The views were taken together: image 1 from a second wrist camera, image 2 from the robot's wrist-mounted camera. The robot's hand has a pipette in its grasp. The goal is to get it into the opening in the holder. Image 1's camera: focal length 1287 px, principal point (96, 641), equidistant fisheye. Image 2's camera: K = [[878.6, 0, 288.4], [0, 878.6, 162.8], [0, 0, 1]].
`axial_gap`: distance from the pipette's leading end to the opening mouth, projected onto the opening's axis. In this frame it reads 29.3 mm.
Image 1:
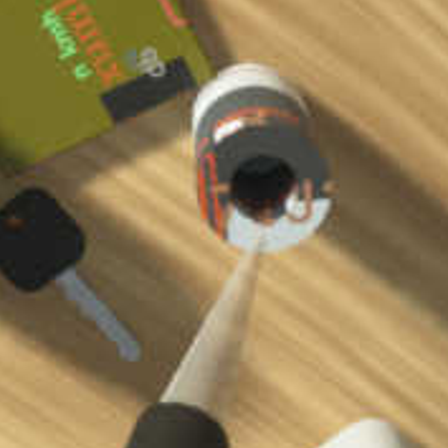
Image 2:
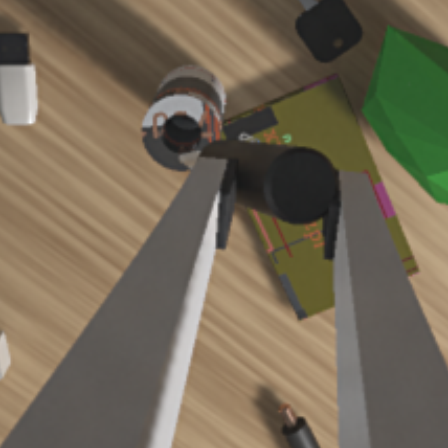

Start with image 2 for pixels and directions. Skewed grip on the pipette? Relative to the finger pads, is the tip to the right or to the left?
left

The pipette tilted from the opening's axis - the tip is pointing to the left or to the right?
left

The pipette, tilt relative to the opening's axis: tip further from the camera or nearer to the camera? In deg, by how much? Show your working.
Tip at (182, 157)
50 mm back along its center line: (219, 166)
If it were straight, that would be at (167, 212)
The difference has a component of 54.0 px nearer to the camera
At about 3.74 px/mm, that's 54.0 / 3.74 = 14.4 mm
Its tail end leans asin(14.4 / 50) = 17° that way, so its tip points further from the camera
Final answer: further, 17°
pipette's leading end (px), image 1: (259, 238)
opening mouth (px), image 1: (264, 188)
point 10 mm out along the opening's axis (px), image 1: (267, 204)
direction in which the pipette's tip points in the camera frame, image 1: [0.30, -0.76, 0.58]
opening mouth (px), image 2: (181, 133)
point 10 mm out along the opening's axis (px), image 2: (178, 141)
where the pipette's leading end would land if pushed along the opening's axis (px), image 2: (188, 133)
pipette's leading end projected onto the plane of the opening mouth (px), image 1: (251, 188)
